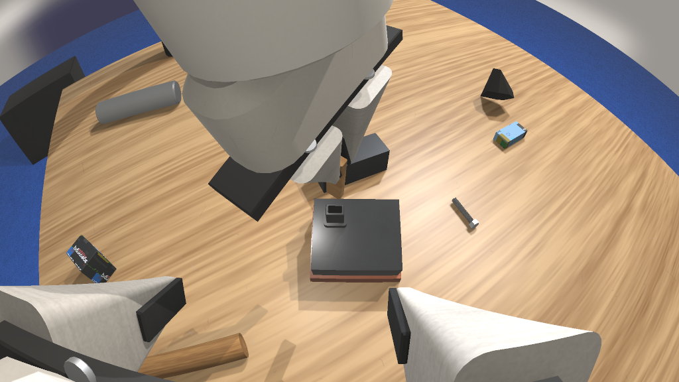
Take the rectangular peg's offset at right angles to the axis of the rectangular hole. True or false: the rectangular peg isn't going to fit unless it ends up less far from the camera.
False
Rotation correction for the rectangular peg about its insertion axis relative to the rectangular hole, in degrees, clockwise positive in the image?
-34
